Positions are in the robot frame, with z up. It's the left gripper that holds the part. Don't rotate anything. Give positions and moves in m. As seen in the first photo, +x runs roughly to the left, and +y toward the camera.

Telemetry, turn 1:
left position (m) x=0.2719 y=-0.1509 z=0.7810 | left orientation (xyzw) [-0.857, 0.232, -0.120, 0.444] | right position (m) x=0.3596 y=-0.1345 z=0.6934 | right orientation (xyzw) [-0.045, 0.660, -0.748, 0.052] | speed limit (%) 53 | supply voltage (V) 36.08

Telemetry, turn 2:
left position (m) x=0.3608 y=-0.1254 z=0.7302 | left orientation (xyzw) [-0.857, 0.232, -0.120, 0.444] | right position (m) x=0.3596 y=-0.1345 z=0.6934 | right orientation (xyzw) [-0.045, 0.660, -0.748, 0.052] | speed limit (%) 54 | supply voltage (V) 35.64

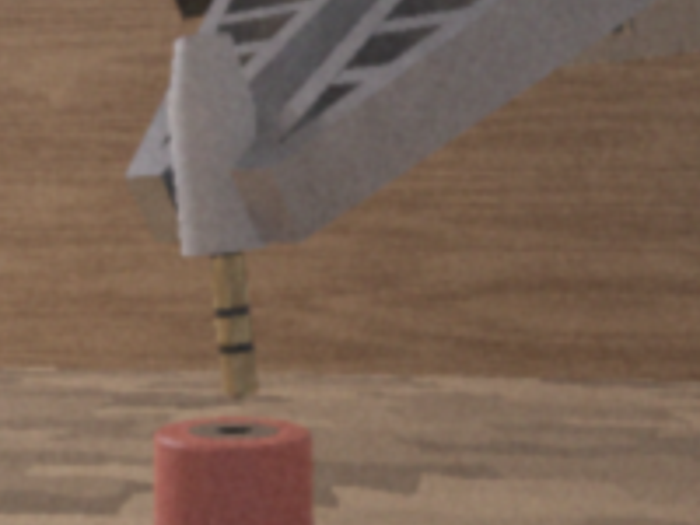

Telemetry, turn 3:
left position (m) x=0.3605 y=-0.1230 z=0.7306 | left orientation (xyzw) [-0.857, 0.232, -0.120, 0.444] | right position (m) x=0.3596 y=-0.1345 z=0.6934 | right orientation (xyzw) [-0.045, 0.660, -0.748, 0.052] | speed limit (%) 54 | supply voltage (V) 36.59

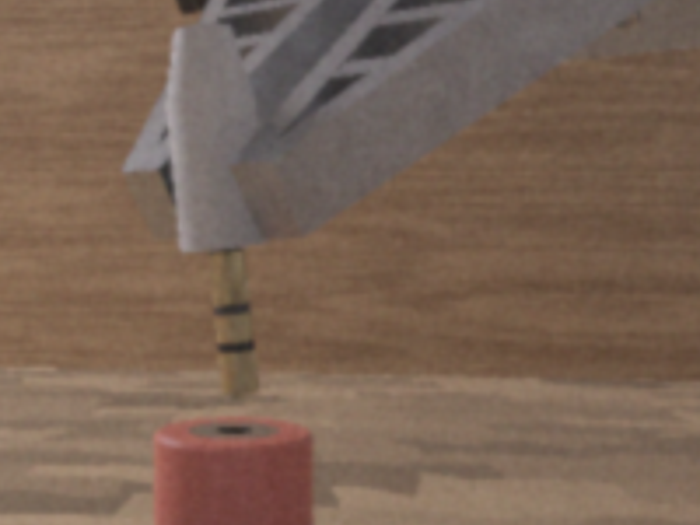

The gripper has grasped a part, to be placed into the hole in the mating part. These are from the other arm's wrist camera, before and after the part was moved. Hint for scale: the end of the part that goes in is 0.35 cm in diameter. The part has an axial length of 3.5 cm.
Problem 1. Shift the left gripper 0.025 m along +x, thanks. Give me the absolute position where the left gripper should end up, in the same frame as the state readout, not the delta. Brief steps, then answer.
Now at x=0.3605 y=-0.1230 z=0.7306
Move by x=0.0250 y=0.0000 z=0.0000
x: 0.3605 + 0.0250 = 0.3855
y: -0.1230 + 0.0000 = -0.1230
z: 0.7306 + 0.0000 = 0.7306
Answer: x=0.3855 y=-0.1230 z=0.7306
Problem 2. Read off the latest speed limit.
54%
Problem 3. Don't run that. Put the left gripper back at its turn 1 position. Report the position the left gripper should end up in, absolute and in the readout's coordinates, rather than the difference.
x=0.2719 y=-0.1509 z=0.7810
